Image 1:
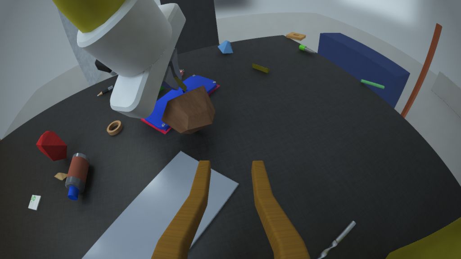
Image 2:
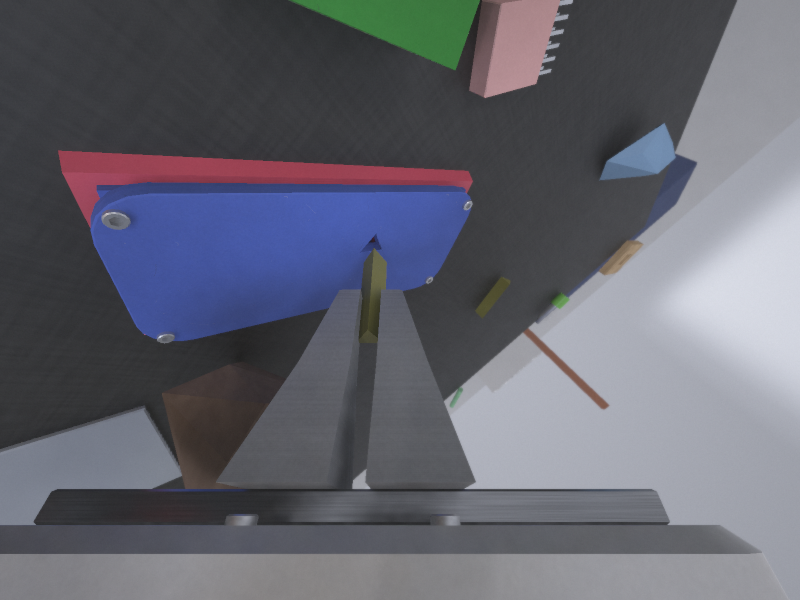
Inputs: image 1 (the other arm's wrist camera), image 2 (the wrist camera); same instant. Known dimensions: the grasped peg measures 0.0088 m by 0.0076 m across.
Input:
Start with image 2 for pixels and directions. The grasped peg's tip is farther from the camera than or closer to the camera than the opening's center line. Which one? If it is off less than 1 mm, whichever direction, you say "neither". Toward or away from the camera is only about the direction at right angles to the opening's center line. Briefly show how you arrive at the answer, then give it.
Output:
Image 2: tip at (374, 257), opening at (372, 245)
Image 1: tip at (184, 89), opening at (184, 90)
Let g be the gap along the axis, d the offset away from image 2's camera, and s the offset to the right in image 2
s ≈ -2.0 mm
In image 2 it looks 4.0 mm out along the axis: 0.77 g + 0.64 d + 0.01 s = 4.0
In image 1 it looks 1.1 mm across the axis (right is positive): 0.98 d + 0.19 s = 1.1
Solving: g = 4.0 mm, d = 1.5 mm
Final answer: farther

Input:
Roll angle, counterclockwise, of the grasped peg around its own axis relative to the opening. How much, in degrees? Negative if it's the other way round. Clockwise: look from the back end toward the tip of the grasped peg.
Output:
19

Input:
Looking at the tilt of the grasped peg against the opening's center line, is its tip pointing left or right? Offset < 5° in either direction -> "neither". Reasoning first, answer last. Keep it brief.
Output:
Tip at (374, 257)
30 mm back along its center line: (370, 325)
If it were straight, that would be at (417, 317)
The difference has a component of 41.9 px left
At about 3.1 px/mm, that's 41.9 / 3.1 = 13.5 mm
Its back end leans asin(13.5 / 30) = 27° that way, so its tip points right
Final answer: right

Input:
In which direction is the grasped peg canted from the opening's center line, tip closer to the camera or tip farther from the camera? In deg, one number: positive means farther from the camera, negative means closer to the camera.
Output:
15
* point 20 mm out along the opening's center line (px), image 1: (182, 80)
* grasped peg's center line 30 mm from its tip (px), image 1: (176, 80)
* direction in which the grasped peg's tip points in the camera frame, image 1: [0.19, 0.22, 0.96]
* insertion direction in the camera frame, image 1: [0.02, 0.67, 0.74]
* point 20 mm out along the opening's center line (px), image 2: (399, 282)
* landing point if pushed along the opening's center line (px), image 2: (370, 250)
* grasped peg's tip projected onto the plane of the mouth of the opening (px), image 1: (185, 91)
